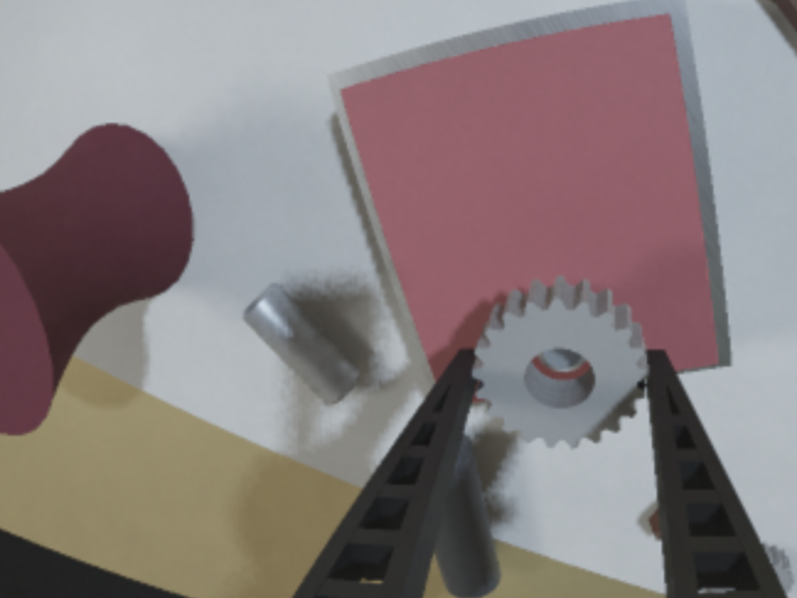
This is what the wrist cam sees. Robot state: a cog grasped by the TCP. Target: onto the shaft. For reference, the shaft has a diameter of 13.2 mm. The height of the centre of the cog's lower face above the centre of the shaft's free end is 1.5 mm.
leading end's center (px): (562, 352)
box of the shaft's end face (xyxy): [543, 336, 580, 369]
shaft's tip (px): (562, 353)
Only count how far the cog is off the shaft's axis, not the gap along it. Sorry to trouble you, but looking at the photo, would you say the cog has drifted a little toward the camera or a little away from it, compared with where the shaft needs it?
toward
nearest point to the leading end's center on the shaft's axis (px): (561, 356)
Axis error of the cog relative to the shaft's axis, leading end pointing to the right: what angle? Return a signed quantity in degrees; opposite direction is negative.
0
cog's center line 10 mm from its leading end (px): (560, 374)
